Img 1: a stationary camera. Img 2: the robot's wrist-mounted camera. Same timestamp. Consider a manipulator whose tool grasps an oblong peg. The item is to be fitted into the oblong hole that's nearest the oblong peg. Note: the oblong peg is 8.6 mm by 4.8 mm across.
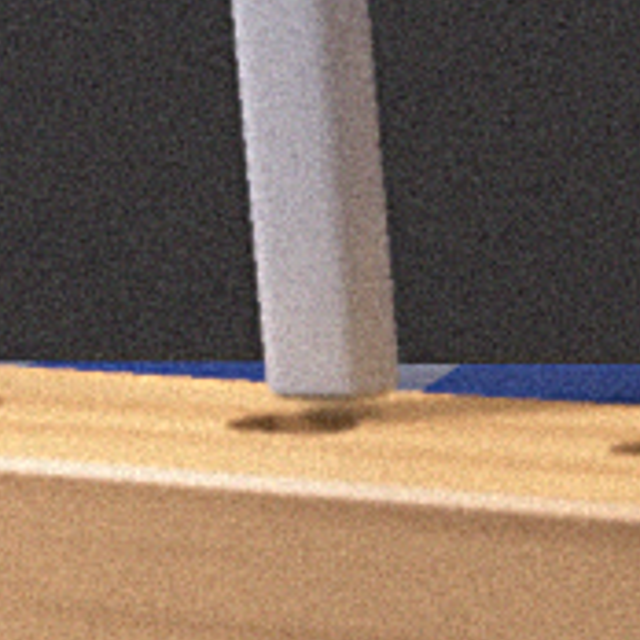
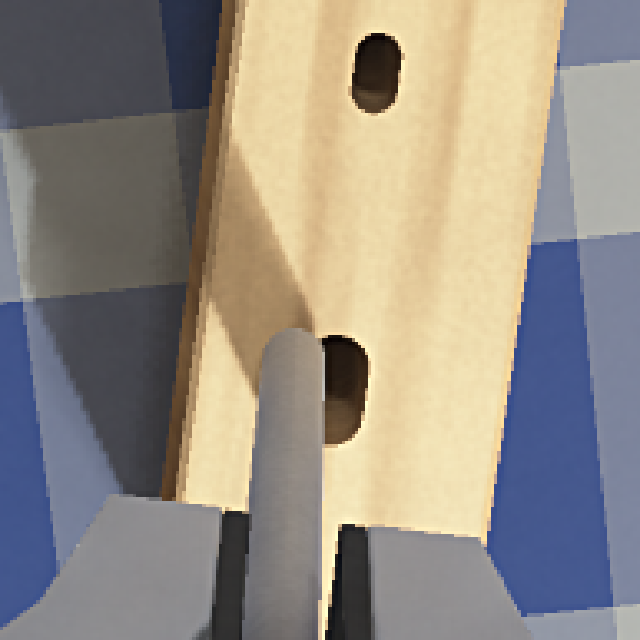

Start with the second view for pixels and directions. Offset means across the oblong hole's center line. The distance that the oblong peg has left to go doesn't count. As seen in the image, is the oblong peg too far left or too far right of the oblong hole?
Too far left

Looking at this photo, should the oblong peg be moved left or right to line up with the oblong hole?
It should be moved right.

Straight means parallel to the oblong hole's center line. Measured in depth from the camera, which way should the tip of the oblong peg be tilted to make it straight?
Away from the camera

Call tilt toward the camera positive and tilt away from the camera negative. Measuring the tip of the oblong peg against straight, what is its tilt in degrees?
+2°

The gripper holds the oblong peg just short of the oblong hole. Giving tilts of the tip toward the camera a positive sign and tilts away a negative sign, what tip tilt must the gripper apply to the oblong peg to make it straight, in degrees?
-2°

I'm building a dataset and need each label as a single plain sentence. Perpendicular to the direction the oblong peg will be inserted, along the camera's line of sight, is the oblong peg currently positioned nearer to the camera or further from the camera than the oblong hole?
It is positioned nearer to the camera.

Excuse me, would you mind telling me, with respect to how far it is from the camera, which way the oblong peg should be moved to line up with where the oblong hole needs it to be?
Farther from the camera

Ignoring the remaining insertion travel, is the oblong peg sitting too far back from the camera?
No.
